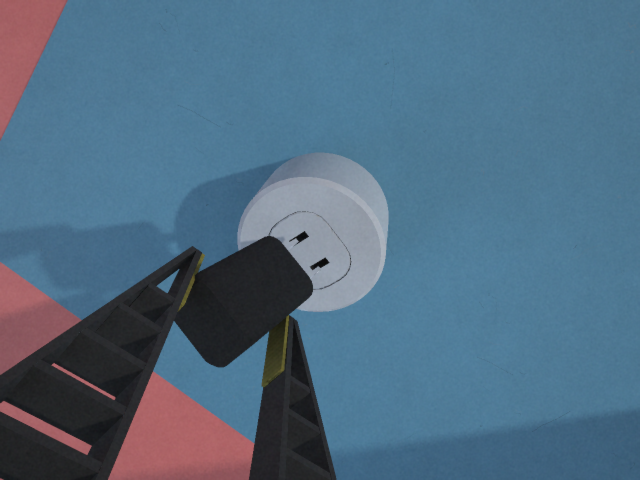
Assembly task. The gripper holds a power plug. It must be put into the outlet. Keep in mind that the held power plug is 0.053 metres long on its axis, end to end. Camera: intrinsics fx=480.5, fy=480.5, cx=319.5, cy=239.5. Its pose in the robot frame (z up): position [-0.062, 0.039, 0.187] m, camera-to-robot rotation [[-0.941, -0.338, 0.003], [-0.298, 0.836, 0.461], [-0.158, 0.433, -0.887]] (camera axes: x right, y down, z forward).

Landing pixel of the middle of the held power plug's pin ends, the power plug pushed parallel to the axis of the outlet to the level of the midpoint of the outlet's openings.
[306, 250]
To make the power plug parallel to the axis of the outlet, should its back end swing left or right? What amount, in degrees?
19 degrees right
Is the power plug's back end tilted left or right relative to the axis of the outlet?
left
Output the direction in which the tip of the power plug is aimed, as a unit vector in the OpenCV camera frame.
[0.47, -0.31, 0.83]
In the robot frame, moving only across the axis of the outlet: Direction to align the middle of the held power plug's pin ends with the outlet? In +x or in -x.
-x
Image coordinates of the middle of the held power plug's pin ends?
[303, 258]
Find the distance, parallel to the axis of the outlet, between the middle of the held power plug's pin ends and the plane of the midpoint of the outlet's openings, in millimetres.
6 mm
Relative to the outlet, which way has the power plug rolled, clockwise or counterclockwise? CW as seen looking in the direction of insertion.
counterclockwise
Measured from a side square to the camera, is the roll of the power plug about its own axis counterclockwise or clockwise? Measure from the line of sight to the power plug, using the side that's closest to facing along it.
counterclockwise
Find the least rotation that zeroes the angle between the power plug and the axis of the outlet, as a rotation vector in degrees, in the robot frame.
[1, -19, 0]
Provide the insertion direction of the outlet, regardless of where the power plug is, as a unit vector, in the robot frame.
[0.00, 0.00, -1.00]
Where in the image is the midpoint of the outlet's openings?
[309, 251]
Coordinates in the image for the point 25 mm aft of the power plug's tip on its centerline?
[264, 285]
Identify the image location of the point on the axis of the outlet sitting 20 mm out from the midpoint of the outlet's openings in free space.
[298, 279]
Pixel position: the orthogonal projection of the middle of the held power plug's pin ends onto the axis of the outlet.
[306, 259]
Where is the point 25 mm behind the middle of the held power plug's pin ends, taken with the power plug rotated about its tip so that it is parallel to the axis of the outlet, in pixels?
[288, 295]
